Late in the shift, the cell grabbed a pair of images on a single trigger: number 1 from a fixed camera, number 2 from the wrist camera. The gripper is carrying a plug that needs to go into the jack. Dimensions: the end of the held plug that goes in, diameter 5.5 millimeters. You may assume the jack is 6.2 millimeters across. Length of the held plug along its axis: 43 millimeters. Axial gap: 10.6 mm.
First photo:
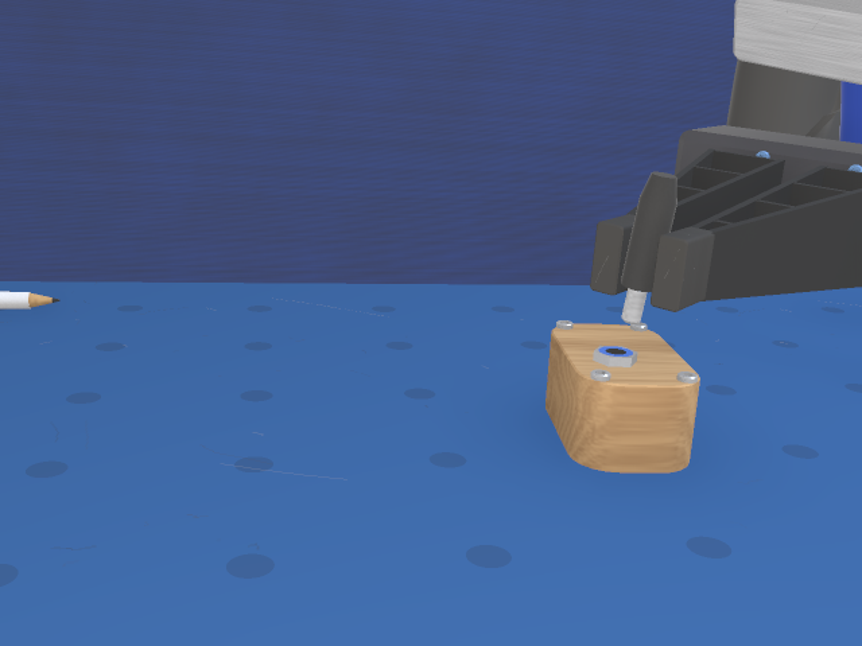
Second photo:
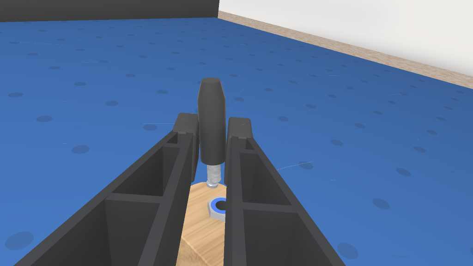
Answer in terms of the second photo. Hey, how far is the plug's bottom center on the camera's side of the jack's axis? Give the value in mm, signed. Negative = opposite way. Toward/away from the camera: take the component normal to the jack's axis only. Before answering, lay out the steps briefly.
The second photo: bottom at (214, 181), jack at (222, 205)
The first photo: bottom at (630, 321), jack at (615, 351)
Let g be the gap along the axis, d the offset away from the second photo's camera, and s the offset to the right in the second photo
s ≈ -4.9 mm
In the second photo it looks 9.2 mm out along the axis: 0.76 g + 0.65 d + 0.02 s = 9.2
In the first photo it looks 9.0 mm out along the axis: 0.96 g - 0.25 d + 0.15 s = 9.0
Solving: g = 10.6 mm, d = 1.9 mm
Answer: -1.9

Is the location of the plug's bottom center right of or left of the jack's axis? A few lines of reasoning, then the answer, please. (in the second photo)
Bottom at (214, 181), jack at (222, 205)
Gap along the axis ≈ 10.6 mm
Pushed straight in, it lands at (211, 201)
Its miss has a component of 11.4 px left
Scale that way ≈ 2.35 px/mm
Offset = 11.4 / 2.35 = 4.9 mm
Answer: Left

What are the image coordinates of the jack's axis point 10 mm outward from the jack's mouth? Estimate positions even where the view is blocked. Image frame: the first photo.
(619, 319)

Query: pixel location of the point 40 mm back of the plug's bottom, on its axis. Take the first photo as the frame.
(661, 186)

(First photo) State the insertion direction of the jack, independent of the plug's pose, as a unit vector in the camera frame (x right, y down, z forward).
[-0.05, 0.96, 0.27]

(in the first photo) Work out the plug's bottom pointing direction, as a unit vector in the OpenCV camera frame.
[-0.14, 0.92, 0.36]

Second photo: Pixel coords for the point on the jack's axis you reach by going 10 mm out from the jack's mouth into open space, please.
(225, 186)

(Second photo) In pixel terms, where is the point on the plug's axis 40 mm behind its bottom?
(211, 88)

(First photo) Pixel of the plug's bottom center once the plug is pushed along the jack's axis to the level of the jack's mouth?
(626, 356)

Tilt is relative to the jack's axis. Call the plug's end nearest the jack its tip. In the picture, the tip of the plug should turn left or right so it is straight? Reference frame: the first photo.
right
